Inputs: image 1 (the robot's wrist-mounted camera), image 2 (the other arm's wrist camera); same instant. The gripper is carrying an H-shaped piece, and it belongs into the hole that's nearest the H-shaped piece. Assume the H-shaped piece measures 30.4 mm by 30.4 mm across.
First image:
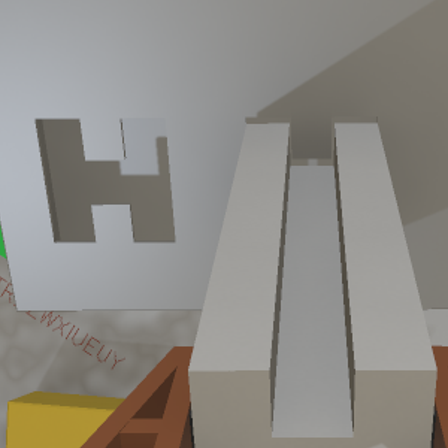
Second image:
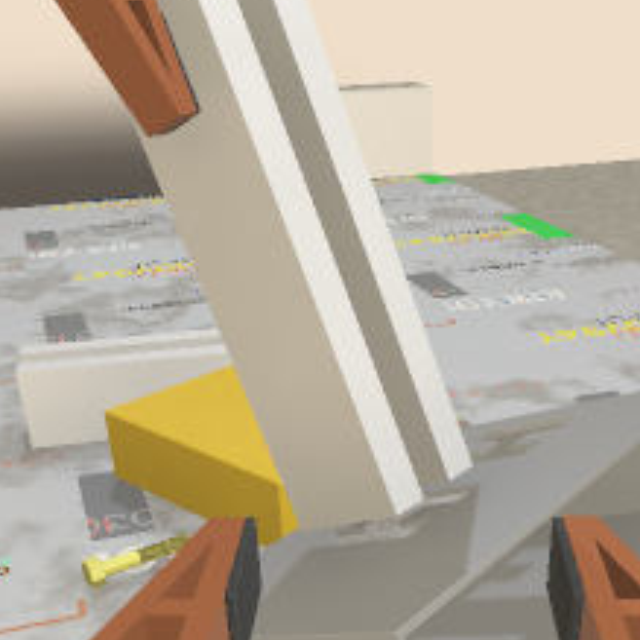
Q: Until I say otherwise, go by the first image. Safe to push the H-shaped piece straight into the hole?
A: Yes. It's lined up and straight, so push it straight in.
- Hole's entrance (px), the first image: [311, 181]
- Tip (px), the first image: [312, 186]
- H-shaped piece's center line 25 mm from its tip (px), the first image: [312, 224]
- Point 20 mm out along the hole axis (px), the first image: [311, 207]
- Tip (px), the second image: [387, 498]
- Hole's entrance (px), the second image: [394, 516]
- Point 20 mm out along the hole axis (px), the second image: [365, 436]
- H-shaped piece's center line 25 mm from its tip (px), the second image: [349, 398]
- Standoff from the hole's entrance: 4.4 mm
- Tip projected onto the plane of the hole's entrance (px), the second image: [394, 516]
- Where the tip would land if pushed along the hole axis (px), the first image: [312, 181]

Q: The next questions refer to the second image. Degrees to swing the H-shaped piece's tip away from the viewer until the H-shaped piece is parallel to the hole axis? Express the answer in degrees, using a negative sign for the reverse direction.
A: +1
